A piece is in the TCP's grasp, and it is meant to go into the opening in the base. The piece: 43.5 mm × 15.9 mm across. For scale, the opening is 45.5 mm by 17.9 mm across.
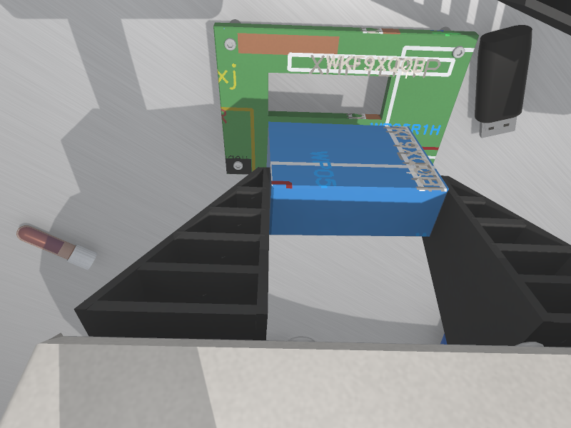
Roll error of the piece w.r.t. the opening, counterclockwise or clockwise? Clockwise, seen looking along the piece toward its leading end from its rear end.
Clockwise

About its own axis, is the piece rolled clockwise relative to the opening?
Yes

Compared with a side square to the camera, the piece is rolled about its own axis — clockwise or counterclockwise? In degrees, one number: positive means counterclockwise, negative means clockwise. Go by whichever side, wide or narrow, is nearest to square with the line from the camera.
-23

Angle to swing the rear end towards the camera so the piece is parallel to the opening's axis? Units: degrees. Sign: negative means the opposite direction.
-4

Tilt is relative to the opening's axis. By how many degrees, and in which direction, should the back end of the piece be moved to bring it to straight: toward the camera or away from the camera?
4°, away from the camera

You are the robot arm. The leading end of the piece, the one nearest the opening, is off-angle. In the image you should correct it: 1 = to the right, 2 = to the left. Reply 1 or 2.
1

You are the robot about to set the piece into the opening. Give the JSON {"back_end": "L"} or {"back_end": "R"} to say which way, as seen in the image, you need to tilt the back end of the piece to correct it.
{"back_end": "L"}

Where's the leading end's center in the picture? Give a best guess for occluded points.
(335, 146)

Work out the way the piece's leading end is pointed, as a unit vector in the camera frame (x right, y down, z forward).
[-0.06, -0.63, 0.77]

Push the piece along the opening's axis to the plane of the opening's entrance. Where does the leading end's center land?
(327, 95)
